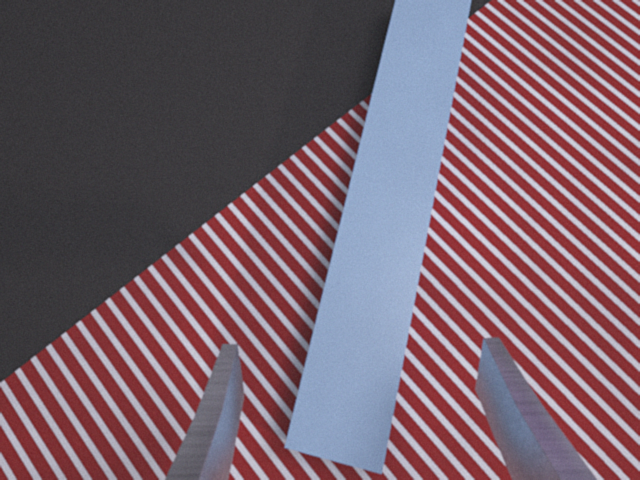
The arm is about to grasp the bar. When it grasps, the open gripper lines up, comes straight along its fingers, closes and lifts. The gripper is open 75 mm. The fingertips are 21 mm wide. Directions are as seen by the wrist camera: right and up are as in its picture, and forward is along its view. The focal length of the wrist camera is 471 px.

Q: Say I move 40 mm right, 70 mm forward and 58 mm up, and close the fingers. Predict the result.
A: A finger hits the bar on the way in.
